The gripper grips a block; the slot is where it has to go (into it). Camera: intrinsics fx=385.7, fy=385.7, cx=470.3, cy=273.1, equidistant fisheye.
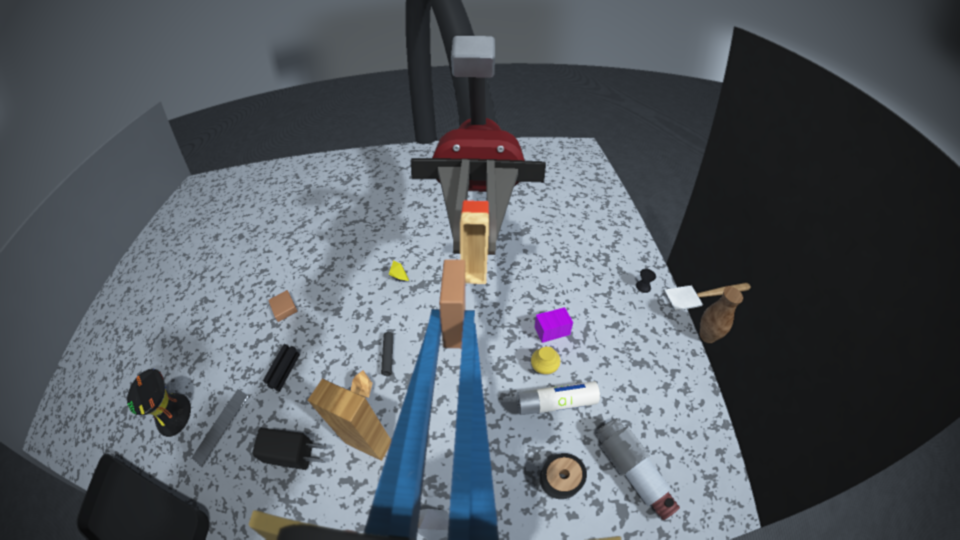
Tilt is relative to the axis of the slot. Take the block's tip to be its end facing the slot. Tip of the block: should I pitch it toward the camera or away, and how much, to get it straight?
Away, 8°
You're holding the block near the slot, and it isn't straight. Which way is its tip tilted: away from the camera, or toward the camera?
toward
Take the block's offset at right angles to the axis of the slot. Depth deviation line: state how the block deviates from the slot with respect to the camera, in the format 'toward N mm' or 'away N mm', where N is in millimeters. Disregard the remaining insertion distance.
away 11.5 mm
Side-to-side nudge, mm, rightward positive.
8.1 mm
